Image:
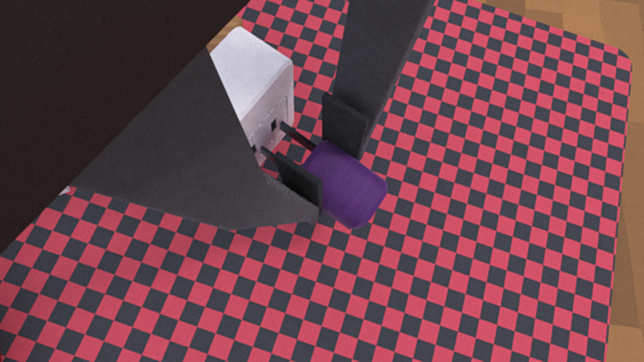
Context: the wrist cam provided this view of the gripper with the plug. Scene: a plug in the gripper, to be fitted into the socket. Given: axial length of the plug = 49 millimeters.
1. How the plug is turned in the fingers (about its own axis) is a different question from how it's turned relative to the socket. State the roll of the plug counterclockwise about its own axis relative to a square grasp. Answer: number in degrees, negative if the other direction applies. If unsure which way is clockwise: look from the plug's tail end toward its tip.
-1
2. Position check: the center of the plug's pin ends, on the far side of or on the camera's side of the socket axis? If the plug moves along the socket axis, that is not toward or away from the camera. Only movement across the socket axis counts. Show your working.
Tip at (270, 136), socket at (263, 137)
Gap along the axis ≈ 1.0 mm
Pushed straight in, it lands at (268, 135)
Its miss has a component of 2.8 px away from the camera
Scale that way ≈ 0.77 px/mm
Offset = 2.8 / 0.77 = 3.6 mm
So: far side
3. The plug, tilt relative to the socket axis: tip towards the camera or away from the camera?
towards
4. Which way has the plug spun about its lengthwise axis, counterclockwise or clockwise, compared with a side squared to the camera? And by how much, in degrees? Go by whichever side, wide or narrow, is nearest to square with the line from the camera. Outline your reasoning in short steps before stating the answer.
Across its tip, its midline runs from (259, 150) to (281, 123)
Square to the camera, that would run from (260, 151) to (281, 121)
So it's rolled about 16° clockwise
So: clockwise, 16°
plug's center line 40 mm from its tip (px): (353, 195)
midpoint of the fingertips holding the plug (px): (322, 179)
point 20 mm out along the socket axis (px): (306, 167)
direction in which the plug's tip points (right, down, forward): [-0.81, -0.58, -0.01]
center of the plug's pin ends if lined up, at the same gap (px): (265, 139)
